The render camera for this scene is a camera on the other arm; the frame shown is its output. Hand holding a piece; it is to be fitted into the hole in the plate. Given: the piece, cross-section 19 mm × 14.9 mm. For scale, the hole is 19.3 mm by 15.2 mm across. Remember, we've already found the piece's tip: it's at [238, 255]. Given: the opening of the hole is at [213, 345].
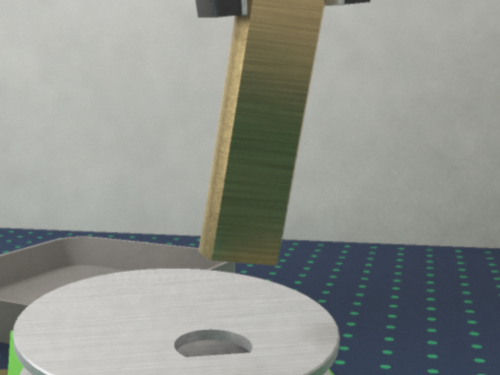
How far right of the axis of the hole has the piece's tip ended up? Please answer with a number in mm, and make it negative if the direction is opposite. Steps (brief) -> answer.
Tip at [238, 255], hole at [213, 345]
Gap along the axis ≈ 23.1 mm
Pushed straight in, it lands at [236, 344]
Its miss has a component of 23.3 px right
Scale that way ≈ 4.08 px/mm
Offset = 23.3 / 4.08 = 5.7 mm
So: 5.7
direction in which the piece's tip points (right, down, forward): [-0.12, 0.96, 0.27]
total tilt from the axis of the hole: 8°
